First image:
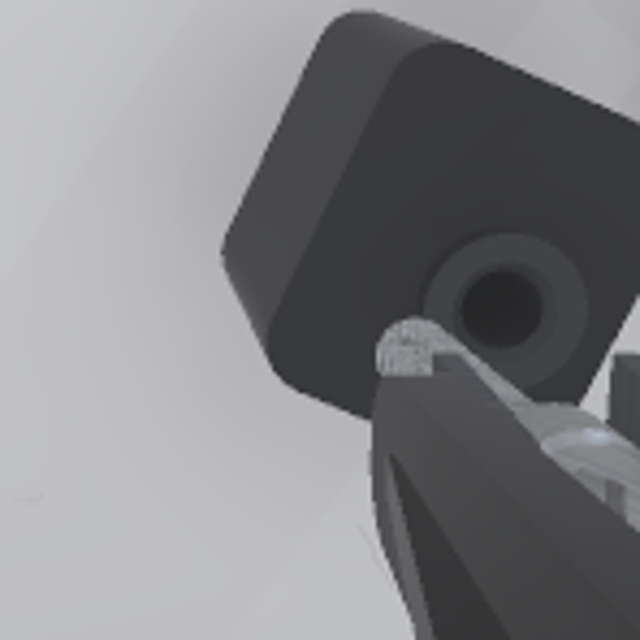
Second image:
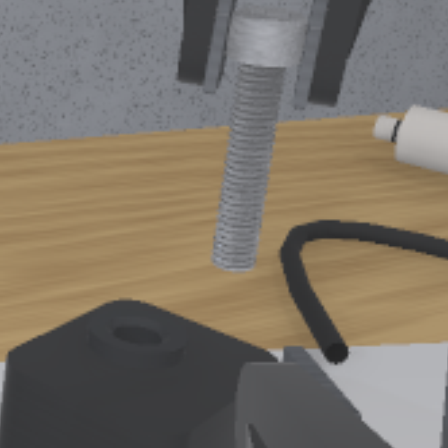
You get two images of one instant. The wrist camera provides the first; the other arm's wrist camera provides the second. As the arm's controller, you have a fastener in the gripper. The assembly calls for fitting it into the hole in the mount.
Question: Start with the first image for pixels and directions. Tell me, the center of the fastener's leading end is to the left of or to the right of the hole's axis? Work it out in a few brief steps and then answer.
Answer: Tip at (412, 354), hole at (505, 313)
Gap along the axis ≈ 16.9 mm
Pushed straight in, it lands at (377, 309)
Its miss has a component of 128.5 px left
Scale that way ≈ 8.85 px/mm
Offset = 128.5 / 8.85 = 14.5 mm
=> left
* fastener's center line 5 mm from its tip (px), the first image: (426, 367)
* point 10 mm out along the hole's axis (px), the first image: (533, 338)
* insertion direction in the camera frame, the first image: [0.00, -0.22, 0.98]
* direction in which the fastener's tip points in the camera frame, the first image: [-0.04, -0.18, 0.98]
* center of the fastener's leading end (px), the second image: (232, 263)
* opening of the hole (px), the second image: (138, 330)
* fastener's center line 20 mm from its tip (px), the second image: (248, 157)
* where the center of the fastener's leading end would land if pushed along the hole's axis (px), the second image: (216, 347)
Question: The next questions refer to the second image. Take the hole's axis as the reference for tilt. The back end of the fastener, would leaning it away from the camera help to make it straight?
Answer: Yes
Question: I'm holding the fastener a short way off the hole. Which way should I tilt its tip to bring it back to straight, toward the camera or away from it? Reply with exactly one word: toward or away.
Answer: toward
